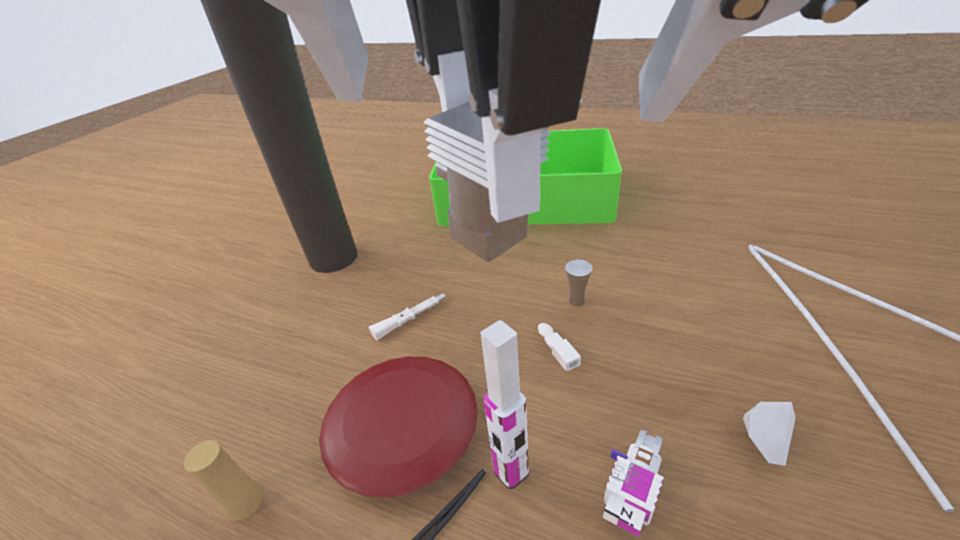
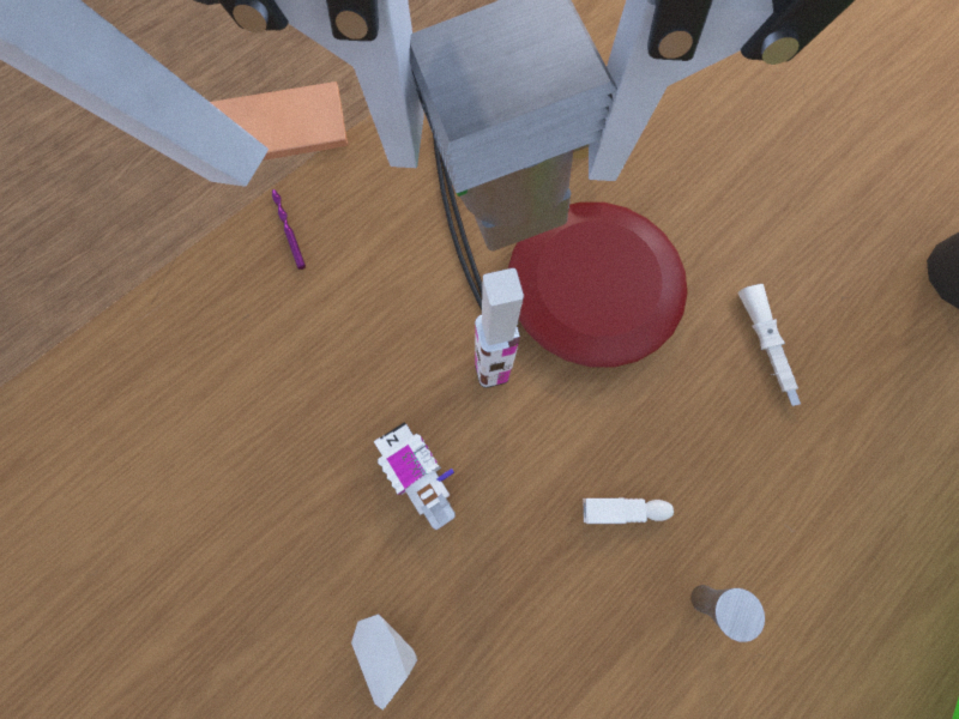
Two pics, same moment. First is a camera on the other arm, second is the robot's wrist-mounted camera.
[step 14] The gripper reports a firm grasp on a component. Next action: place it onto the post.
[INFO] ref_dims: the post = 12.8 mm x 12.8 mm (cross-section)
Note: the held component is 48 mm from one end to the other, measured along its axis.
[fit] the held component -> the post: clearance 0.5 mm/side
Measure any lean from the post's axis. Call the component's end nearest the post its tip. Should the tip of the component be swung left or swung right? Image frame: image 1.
It should be swung right.

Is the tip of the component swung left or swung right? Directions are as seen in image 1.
It's swung left.
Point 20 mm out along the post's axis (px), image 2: [506, 262]
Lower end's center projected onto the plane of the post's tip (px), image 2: [503, 285]

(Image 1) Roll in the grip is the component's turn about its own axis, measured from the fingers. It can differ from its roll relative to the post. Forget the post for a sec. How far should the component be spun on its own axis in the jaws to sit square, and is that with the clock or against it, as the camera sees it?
24.0 degrees with the clock
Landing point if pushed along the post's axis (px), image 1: [497, 333]
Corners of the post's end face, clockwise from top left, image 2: [482, 274], [515, 267], [524, 298], [490, 306]
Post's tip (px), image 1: [498, 333]

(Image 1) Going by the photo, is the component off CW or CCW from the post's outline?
It's off 6.0° CCW.

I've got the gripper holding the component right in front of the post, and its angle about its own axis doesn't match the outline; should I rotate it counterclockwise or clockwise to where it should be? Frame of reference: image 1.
Rotate it 6.0° clockwise.

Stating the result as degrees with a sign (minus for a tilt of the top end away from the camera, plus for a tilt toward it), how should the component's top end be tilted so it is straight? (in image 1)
-5.2°

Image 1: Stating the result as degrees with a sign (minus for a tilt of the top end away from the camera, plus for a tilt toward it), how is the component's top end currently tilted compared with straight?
+5.2°
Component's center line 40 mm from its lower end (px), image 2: [507, 89]
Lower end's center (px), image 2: [514, 203]
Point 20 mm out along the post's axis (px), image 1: [495, 301]
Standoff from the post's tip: 54.3 mm
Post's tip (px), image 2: [503, 286]
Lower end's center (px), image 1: [488, 236]
